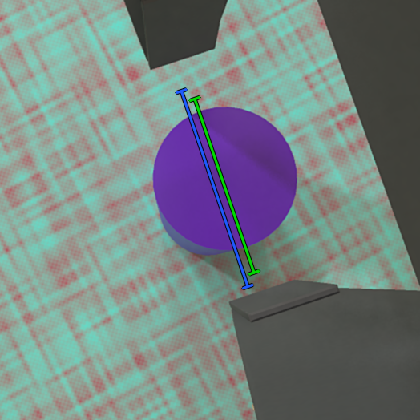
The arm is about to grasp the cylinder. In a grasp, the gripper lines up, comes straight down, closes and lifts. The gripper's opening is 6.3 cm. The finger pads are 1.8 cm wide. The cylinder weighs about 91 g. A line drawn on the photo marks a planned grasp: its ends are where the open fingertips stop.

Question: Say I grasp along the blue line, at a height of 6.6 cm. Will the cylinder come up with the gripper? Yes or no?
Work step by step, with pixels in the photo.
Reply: Open fingertips: (181, 91) and (247, 286)
Way in: clear.
The fingers overlap it by 0.4 cm from their tips.
Width at the pads: 4.2 cm
Once gripped, the pads press on it head-on.
Weight: about 91 g
Center of mass: (215, 194), 0.3 cm horizontally from the middle of where it's gripped
The pads can hold that.
Answer: Yes
